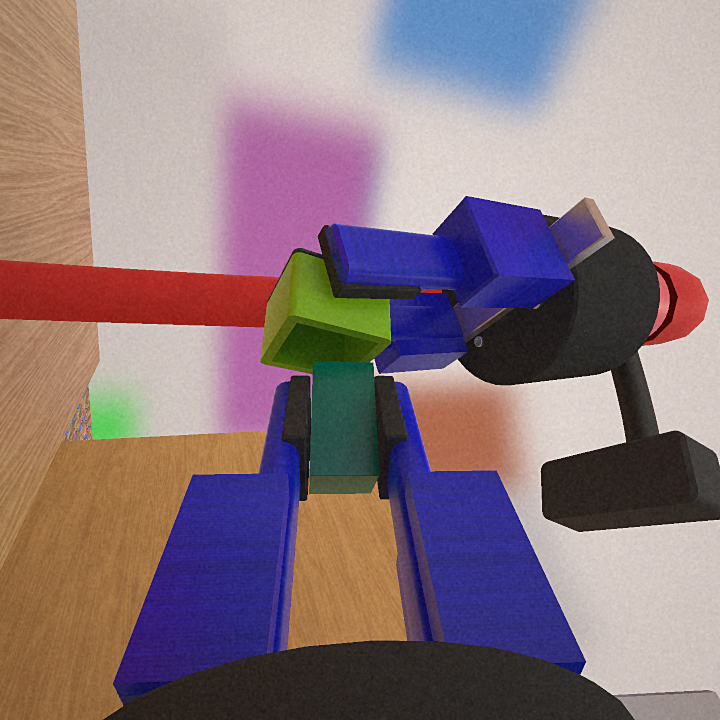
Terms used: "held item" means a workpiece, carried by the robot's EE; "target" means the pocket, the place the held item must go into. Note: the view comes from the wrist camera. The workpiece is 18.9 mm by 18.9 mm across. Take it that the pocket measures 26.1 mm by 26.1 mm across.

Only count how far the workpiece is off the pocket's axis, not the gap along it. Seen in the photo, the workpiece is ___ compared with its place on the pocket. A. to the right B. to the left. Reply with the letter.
A
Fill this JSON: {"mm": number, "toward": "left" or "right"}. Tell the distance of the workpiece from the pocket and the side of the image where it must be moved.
{"mm": 6, "toward": "left"}
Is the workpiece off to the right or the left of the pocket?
It's off to the right.
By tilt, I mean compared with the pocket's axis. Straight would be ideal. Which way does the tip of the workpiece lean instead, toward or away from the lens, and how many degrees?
Away from the lens, 4°
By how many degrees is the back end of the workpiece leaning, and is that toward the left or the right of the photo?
2°, toward the right.
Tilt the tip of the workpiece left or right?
Right
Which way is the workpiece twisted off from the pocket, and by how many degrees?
Counterclockwise, 20°
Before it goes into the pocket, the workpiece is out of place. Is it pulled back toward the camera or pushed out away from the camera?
Pushed out
